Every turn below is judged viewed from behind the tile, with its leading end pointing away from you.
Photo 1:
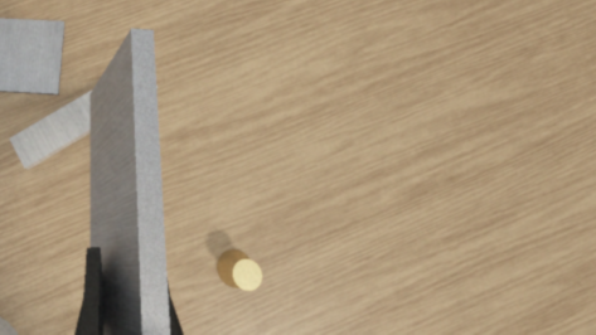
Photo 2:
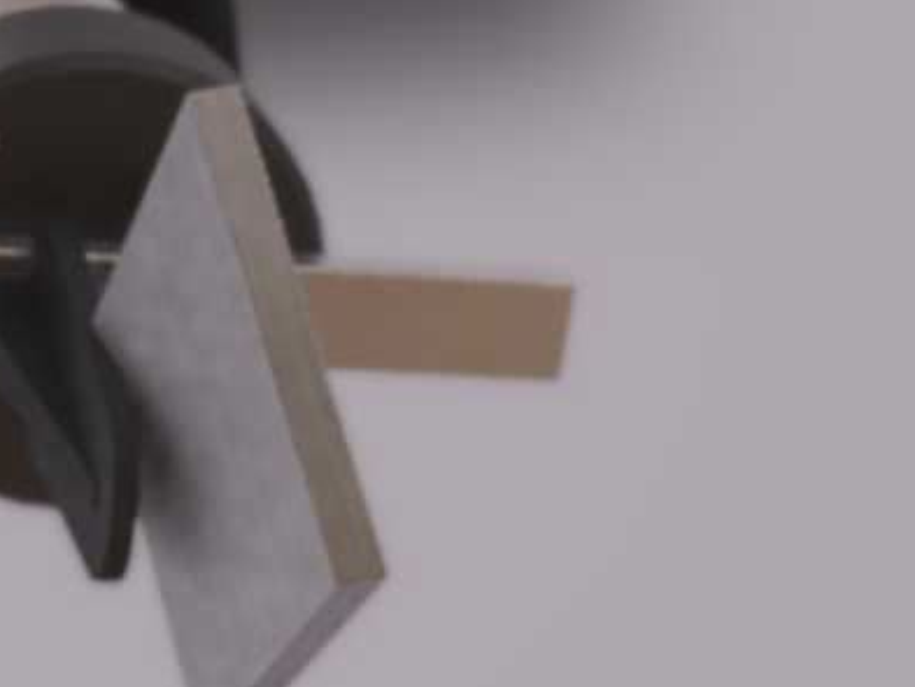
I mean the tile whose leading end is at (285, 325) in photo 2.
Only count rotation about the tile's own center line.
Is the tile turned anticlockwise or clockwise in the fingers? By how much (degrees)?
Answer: 14° clockwise
